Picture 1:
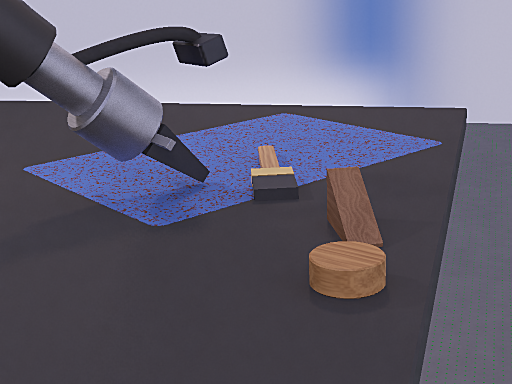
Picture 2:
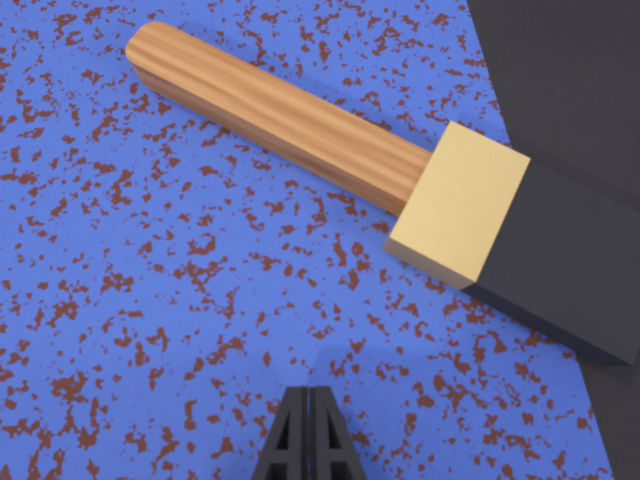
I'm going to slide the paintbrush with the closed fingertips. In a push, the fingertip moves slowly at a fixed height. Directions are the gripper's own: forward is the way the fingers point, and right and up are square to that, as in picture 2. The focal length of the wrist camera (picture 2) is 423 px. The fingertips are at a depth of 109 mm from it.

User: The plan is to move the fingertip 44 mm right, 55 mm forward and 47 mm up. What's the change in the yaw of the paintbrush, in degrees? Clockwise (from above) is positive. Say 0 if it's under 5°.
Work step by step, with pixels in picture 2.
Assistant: The push goes from (308, 403) to (449, 150).
In picture 2, it goes mostly up.
The center of mass is at (416, 186).
The push's line passes right of the center of mass.
Pushing up, right of the center of mass, turns it counterclockwise.
Answer: -23
